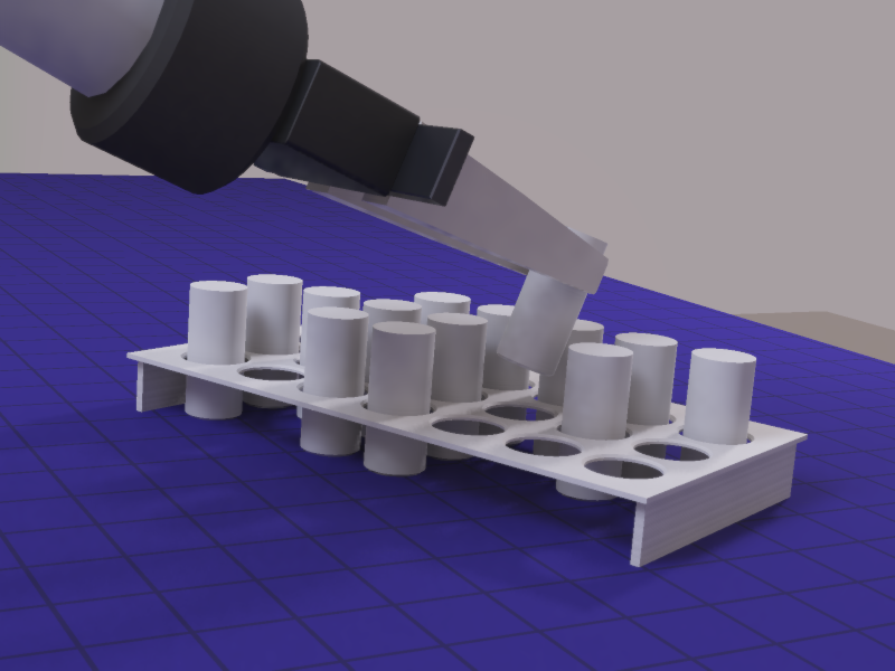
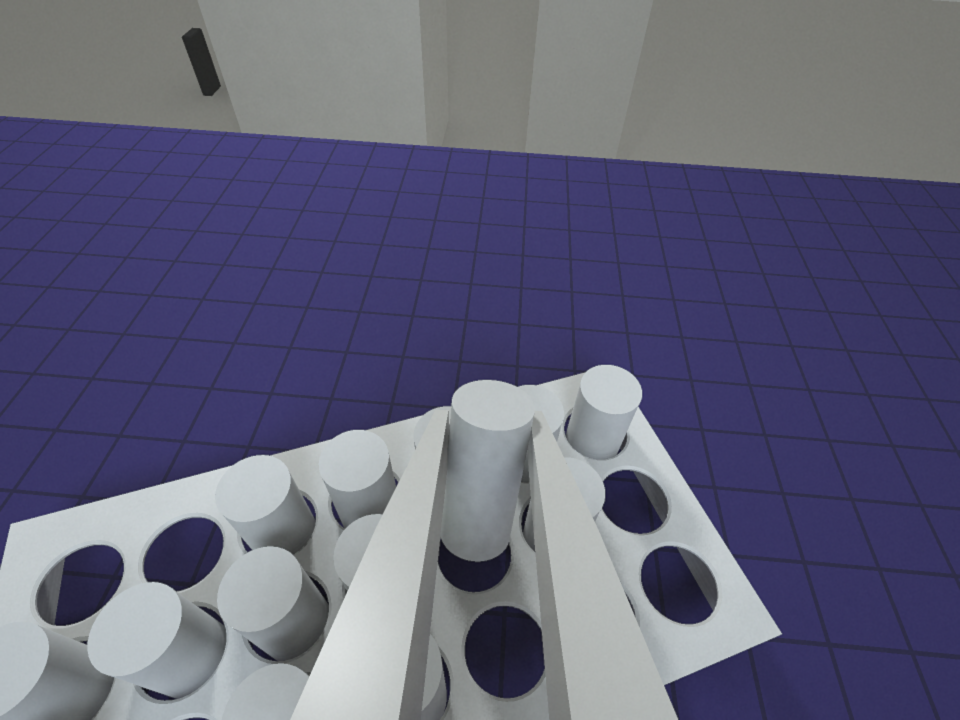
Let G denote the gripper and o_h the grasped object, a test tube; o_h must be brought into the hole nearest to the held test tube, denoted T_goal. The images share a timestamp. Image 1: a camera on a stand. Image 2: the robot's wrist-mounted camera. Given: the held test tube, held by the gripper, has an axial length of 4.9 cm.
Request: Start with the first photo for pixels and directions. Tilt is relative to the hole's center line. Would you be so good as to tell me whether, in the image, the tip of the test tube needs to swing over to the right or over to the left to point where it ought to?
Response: It needs to swing 17.4° over to the right.
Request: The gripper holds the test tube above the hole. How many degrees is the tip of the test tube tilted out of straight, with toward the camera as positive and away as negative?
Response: +7.9°
